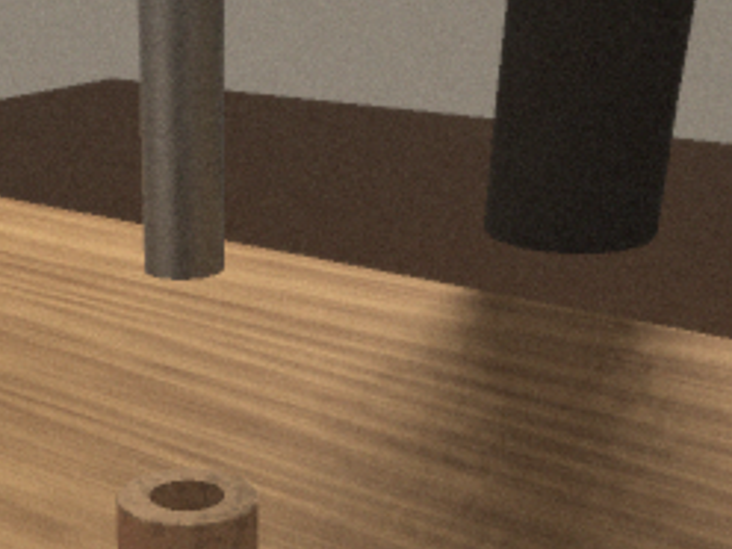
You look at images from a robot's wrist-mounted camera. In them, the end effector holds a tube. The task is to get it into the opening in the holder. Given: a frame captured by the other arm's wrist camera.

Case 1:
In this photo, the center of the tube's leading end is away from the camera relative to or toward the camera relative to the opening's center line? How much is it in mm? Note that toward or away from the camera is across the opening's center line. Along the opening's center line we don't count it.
0.0 mm
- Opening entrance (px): (187, 495)
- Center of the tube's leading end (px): (184, 269)
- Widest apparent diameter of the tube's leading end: 79 px
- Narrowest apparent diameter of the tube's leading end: 21 px
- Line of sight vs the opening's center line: 66 degrees
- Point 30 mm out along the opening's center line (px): (185, 337)
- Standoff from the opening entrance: 42.0 mm
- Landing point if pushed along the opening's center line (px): (187, 495)
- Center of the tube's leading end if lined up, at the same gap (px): (184, 269)
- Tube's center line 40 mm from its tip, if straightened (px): (181, 15)
